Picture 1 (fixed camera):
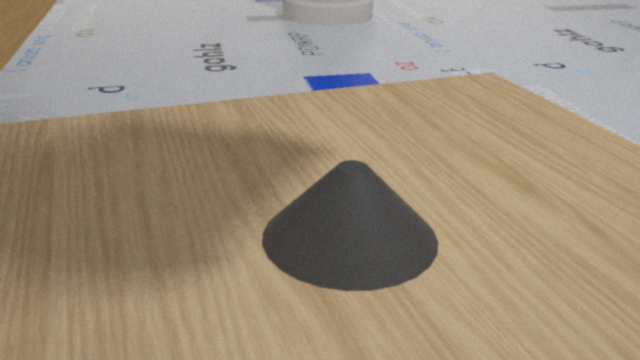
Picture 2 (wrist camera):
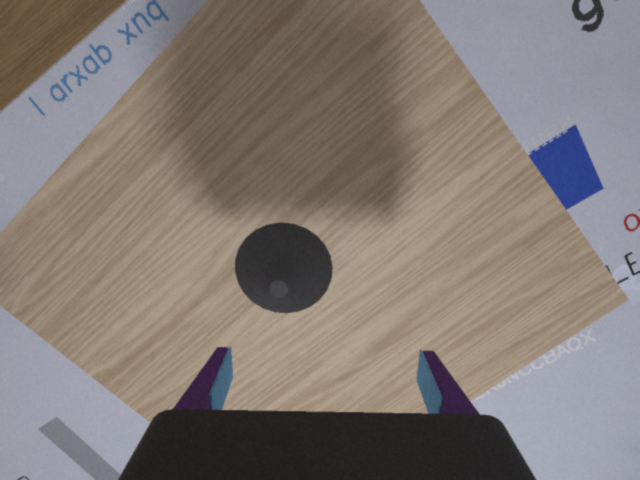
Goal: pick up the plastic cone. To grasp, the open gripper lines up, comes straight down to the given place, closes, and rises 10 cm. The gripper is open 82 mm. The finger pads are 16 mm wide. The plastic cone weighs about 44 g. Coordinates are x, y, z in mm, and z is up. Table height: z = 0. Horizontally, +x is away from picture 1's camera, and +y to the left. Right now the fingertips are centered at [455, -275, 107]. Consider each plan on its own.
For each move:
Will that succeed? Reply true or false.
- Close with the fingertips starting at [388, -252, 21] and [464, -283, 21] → false
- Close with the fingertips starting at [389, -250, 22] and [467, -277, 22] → false
